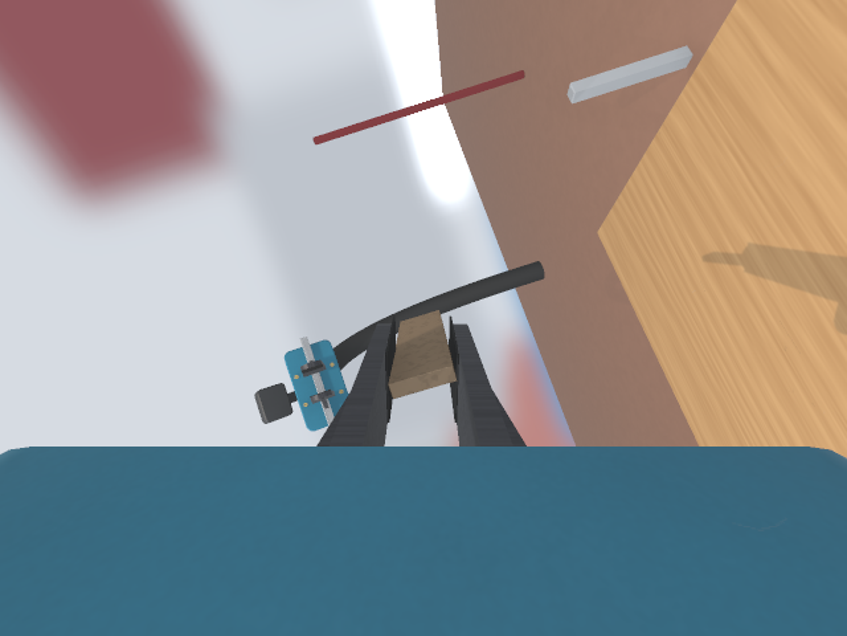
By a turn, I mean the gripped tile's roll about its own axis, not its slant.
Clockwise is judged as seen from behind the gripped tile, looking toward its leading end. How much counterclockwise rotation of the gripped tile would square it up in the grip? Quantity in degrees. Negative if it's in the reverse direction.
-17
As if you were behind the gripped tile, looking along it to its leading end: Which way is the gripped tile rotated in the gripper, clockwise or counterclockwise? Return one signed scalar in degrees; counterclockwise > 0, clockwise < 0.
17
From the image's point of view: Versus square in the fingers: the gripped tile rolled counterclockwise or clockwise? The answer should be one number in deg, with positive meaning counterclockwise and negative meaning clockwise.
17
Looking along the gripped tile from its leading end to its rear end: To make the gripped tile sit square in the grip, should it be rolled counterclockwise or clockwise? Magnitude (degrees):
counterclockwise, 17°
